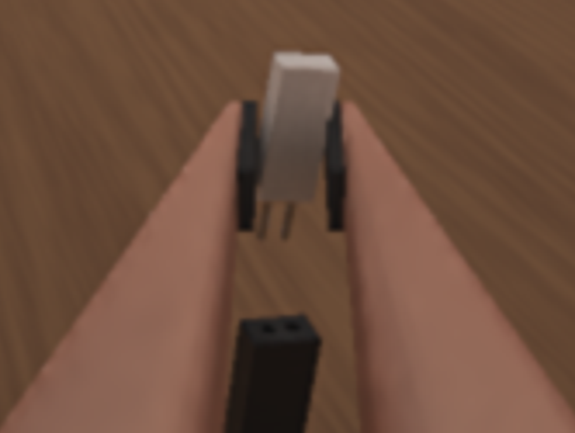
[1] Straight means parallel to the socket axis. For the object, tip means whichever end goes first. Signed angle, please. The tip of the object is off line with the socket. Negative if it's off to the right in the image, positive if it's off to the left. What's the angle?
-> 2°
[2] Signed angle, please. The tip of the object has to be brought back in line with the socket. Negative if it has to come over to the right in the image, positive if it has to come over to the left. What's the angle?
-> -2°
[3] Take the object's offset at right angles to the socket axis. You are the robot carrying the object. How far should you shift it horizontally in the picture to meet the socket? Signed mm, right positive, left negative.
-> +3.1 mm
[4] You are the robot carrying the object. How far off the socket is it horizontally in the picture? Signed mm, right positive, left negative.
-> -3.1 mm
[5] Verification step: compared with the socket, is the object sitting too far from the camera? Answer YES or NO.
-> YES
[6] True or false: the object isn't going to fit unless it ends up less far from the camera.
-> True
